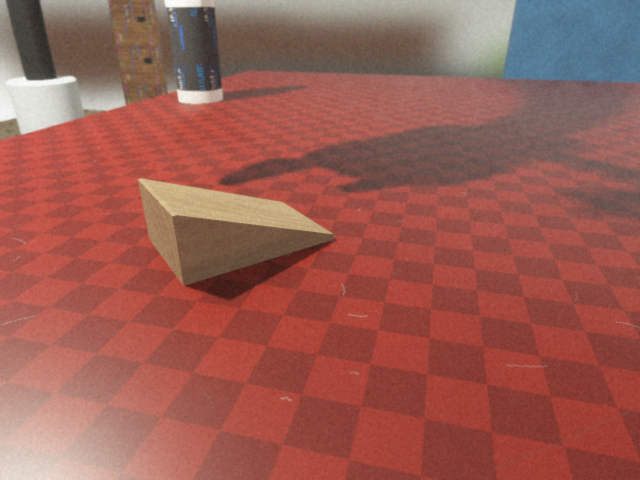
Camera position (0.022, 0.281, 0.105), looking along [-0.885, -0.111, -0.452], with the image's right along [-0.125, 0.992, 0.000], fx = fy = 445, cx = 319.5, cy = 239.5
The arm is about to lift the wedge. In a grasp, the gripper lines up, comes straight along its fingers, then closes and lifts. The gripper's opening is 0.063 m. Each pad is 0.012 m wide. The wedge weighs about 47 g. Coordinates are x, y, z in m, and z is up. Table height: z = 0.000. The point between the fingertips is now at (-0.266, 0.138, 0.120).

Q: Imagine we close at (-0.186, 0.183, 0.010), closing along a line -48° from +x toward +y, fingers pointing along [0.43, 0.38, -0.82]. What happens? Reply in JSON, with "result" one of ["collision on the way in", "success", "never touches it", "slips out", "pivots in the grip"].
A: {"result": "collision on the way in"}
